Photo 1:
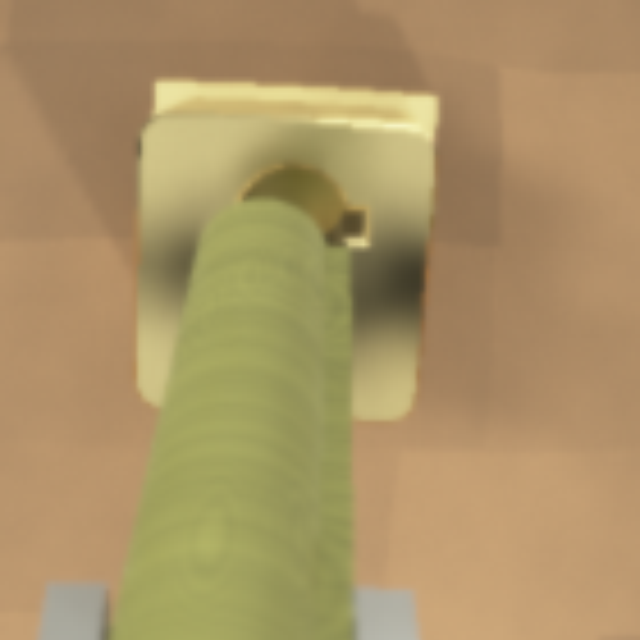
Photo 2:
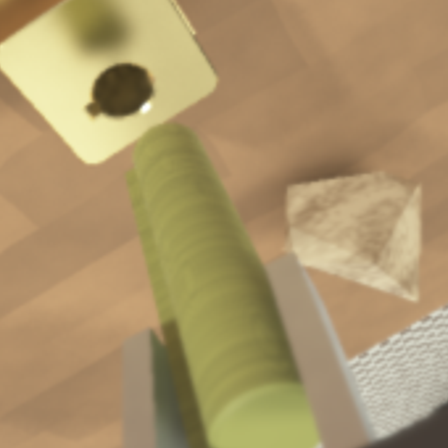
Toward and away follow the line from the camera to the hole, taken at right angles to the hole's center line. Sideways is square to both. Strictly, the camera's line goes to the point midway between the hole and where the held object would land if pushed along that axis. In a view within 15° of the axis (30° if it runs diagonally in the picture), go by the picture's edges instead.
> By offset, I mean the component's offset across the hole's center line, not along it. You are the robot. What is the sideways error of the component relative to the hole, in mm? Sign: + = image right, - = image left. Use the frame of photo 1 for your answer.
-2.9 mm
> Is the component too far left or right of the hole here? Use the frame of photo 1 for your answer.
left
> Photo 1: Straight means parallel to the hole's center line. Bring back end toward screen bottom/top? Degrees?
Toward screen top, 14.2°
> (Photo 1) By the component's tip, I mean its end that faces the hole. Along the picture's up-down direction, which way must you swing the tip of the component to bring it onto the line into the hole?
Downward
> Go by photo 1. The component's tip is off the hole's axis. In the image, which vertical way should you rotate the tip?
Down
